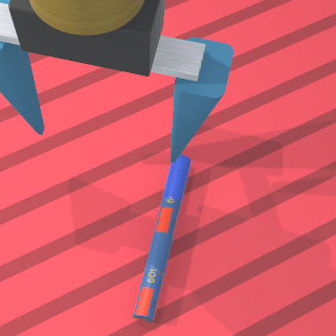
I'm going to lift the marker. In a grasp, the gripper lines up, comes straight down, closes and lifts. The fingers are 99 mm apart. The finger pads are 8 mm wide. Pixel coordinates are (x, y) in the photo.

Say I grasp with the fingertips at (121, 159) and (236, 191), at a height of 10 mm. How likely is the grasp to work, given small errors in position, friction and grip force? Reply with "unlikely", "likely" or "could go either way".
could go either way
